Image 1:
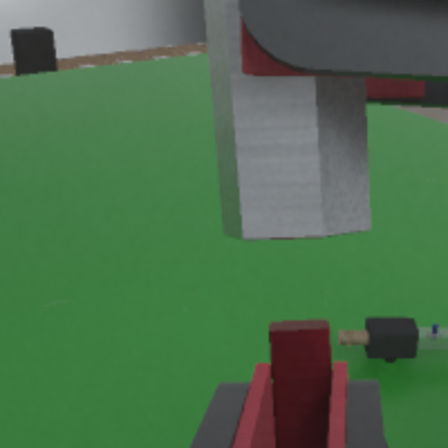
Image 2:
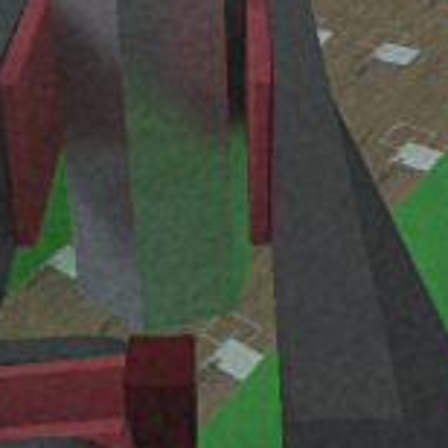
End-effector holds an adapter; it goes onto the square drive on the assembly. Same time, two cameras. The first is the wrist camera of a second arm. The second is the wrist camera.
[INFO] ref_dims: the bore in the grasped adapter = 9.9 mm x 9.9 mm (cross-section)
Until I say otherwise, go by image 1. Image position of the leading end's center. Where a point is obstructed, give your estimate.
(296, 233)
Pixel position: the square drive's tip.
(299, 324)
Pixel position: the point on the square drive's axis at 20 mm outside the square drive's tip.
(292, 196)
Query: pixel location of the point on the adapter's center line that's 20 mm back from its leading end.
(288, 99)
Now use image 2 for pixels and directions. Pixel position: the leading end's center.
(168, 274)
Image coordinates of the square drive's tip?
(160, 358)
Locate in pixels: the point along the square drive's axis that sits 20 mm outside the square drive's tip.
(155, 236)
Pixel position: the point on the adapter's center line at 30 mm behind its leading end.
(154, 68)
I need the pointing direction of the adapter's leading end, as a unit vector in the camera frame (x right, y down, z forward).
[0.03, 0.92, 0.38]
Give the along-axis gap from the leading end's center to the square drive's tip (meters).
0.0142 m
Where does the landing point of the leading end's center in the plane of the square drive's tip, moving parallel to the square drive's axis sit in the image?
(171, 360)
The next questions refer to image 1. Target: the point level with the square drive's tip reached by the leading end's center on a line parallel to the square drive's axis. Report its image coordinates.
(300, 323)
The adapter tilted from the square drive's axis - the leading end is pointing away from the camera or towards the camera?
Away
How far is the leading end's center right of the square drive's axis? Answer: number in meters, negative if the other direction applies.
0.0003
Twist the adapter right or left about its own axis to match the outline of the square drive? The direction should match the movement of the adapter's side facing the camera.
Right
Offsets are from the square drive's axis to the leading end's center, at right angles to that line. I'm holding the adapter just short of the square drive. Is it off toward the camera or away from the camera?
It's off away from the camera.
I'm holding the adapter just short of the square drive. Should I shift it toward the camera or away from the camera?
I should shift it toward the camera.
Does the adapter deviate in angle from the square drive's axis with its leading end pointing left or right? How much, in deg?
Right, 1 degree
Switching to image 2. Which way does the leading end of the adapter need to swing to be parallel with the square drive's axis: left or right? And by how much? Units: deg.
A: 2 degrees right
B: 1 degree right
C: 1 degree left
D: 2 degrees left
D
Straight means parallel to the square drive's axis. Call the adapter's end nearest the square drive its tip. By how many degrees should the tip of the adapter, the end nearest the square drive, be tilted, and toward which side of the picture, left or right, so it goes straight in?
2° to the left
